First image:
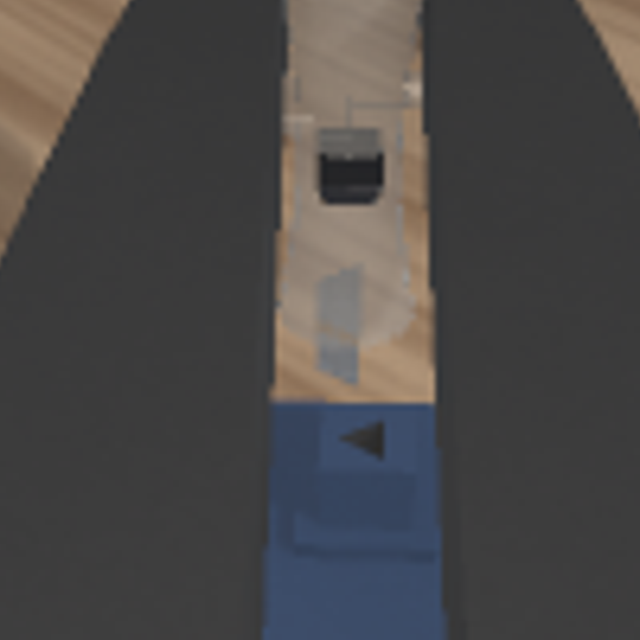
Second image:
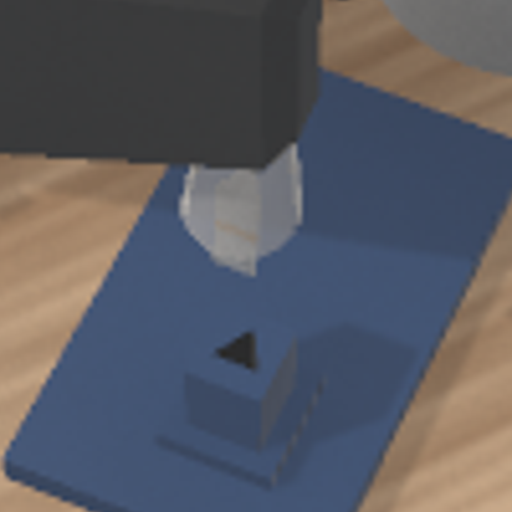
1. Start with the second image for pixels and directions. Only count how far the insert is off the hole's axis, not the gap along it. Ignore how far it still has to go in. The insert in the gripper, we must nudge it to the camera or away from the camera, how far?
To the camera, 2.1 mm.
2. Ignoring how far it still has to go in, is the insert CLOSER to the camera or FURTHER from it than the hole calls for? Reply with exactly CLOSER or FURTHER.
FURTHER
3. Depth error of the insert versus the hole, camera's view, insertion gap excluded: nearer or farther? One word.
farther
